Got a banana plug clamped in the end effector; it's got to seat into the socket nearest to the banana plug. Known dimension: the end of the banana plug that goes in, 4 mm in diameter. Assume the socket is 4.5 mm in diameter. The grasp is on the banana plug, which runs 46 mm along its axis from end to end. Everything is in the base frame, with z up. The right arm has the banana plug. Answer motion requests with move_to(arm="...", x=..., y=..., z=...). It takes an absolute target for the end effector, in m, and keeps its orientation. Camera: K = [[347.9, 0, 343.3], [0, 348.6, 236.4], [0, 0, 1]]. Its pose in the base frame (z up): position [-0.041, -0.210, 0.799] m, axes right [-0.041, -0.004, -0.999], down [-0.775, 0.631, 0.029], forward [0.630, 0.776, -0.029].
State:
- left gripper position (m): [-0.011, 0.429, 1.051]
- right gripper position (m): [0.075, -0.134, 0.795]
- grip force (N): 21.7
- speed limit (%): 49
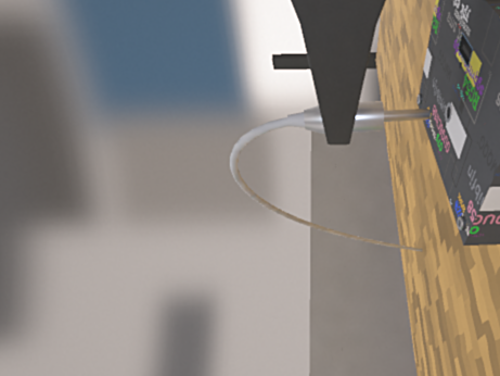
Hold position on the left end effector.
move_to(arm="left", x=-0.011, y=0.429, z=1.051)
